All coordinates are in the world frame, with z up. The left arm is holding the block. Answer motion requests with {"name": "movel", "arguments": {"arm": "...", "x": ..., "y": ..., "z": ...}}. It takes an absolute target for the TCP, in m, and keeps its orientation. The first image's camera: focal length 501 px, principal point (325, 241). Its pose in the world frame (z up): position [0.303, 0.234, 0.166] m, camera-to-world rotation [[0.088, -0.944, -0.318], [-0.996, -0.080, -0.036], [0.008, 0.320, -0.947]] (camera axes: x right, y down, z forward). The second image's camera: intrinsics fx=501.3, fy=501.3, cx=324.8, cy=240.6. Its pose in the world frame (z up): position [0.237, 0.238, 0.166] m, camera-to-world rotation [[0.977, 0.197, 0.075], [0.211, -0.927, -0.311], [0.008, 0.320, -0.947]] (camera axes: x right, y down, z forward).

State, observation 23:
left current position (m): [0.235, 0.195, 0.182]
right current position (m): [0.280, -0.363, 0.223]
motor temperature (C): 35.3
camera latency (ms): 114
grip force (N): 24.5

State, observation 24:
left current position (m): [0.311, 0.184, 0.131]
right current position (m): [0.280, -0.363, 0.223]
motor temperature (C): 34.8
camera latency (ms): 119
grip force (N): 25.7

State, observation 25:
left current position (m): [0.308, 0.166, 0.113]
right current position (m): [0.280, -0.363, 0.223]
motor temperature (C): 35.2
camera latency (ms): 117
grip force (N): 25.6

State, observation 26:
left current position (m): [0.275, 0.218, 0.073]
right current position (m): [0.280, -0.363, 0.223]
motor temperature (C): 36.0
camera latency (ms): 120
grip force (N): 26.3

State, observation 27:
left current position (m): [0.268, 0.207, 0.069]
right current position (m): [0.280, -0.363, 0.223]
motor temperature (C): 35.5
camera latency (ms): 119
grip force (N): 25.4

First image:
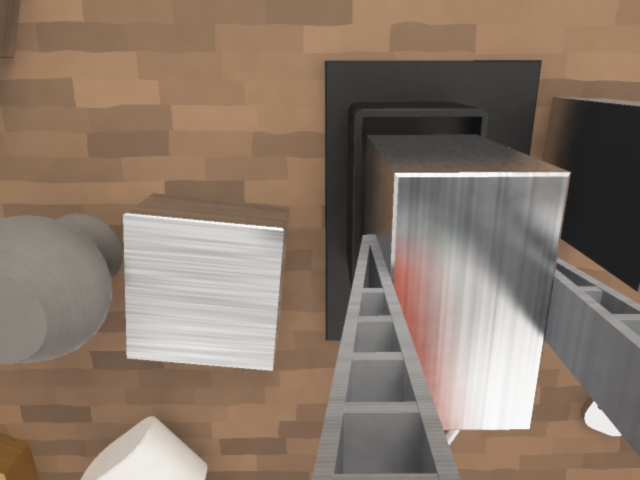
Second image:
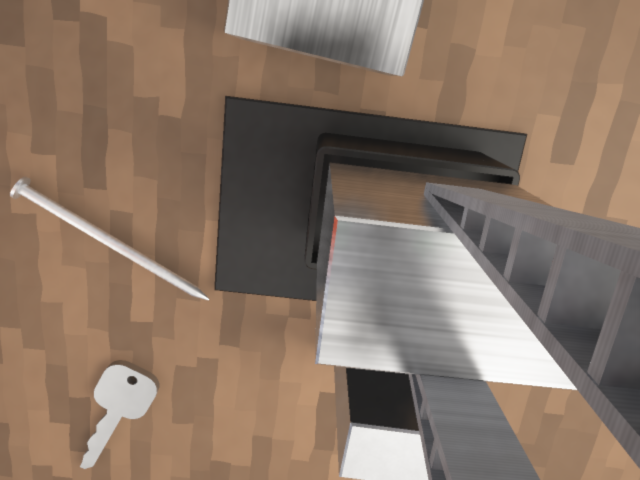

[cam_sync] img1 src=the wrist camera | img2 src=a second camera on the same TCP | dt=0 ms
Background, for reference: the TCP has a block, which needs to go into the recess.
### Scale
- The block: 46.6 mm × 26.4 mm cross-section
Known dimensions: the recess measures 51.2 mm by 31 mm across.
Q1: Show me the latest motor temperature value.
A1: 35.5 C
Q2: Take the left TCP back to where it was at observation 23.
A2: {"name": "movel", "arguments": {"arm": "left", "x": 0.235, "y": 0.195, "z": 0.182}}
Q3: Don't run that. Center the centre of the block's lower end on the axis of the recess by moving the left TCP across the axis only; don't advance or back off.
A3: {"name": "movel", "arguments": {"arm": "left", "x": 0.269, "y": 0.205, "z": 0.069}}
